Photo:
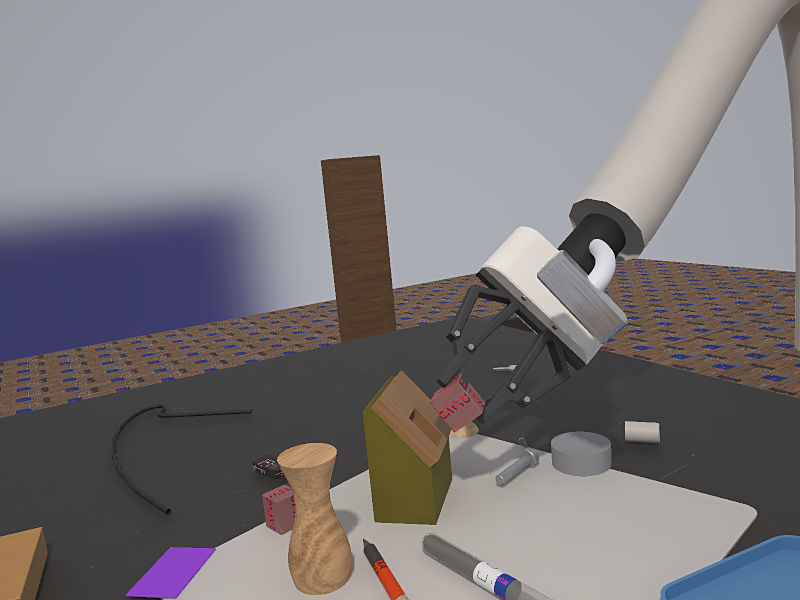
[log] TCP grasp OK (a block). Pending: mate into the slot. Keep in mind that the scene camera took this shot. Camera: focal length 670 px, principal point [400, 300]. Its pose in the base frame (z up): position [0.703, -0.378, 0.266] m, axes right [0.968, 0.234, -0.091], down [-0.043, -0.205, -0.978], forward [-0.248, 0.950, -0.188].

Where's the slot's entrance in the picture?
[425, 427]

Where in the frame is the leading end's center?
[444, 412]

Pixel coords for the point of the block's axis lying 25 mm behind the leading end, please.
[468, 394]

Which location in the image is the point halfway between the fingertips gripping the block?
[460, 401]

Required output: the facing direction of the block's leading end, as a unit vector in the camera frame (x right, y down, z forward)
[-0.74, 0.60, 0.32]

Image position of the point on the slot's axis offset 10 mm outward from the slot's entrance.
[434, 419]

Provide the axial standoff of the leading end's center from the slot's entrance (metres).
0.0194 m

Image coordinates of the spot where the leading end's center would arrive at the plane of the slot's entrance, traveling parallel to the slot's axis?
[426, 428]

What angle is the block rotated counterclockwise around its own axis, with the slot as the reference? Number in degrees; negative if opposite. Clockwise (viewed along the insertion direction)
0

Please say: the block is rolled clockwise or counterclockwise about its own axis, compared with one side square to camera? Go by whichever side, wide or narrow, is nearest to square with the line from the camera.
counterclockwise

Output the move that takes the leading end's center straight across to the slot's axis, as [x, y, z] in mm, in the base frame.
[-0.7, 0.0, 0.8]

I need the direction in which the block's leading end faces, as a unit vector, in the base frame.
[-0.82, 0.01, -0.58]

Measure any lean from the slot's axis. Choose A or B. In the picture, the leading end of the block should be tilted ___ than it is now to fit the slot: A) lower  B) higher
A

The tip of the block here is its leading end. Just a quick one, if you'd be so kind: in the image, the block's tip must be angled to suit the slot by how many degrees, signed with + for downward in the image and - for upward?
+6°
